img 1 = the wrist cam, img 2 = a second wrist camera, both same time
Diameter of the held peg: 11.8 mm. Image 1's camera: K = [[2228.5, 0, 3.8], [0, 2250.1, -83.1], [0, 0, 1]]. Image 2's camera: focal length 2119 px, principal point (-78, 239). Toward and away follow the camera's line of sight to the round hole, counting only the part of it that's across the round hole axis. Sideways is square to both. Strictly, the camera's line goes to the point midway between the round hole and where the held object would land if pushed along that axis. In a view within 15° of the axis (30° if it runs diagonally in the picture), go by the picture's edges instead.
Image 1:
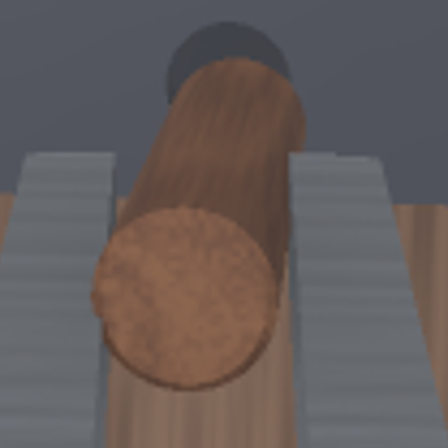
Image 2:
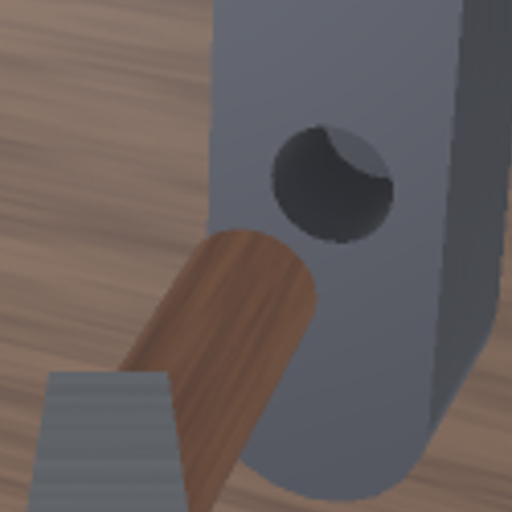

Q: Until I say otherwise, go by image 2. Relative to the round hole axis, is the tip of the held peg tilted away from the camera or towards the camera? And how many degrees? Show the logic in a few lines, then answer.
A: Tip at (253, 284)
20 mm back along its center line: (178, 412)
If it were straight, that would be at (165, 393)
The difference has a component of 7.2 px away from the camera
At about 9.93 px/mm, that's 7.2 / 9.93 = 0.7 mm
Its back end leans asin(0.7 / 20) = 2° that way, so its tip points towards the camera
Answer: 2° towards
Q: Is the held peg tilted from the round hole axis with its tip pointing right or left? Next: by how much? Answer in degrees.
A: 5° left
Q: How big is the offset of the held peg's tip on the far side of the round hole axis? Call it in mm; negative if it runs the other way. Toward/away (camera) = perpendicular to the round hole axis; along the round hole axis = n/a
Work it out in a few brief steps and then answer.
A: Tip at (253, 284), round hole at (331, 185)
Gap along the axis ≈ 22.7 mm
Pushed straight in, it lands at (335, 180)
Its miss has a component of 6.3 px towards the camera
Scale that way ≈ 9.14 px/mm
Offset = 6.3 / 9.14 = 0.7 mm
Answer: -0.7
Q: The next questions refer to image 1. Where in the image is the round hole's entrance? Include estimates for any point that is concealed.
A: (228, 84)
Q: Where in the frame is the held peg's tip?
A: (237, 124)
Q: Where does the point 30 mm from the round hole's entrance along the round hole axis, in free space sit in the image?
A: (232, 133)
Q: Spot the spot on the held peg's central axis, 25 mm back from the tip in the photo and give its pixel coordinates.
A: (217, 192)
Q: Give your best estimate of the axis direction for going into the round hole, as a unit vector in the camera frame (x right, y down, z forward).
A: [0.09, -0.06, 0.99]
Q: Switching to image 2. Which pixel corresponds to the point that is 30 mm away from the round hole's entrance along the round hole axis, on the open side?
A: (217, 326)
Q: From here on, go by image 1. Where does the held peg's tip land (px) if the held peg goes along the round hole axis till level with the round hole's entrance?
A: (234, 89)
